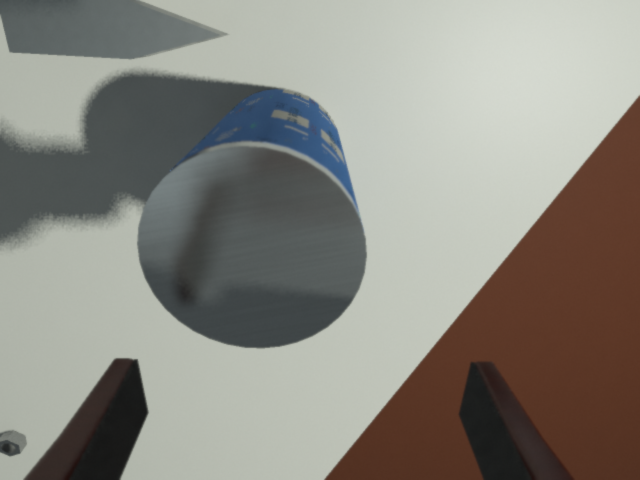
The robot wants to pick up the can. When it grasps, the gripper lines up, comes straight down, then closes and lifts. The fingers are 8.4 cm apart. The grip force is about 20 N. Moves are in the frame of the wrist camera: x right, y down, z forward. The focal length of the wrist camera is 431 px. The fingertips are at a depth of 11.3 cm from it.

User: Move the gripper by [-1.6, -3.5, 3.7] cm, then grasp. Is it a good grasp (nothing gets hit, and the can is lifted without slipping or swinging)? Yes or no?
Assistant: Yes
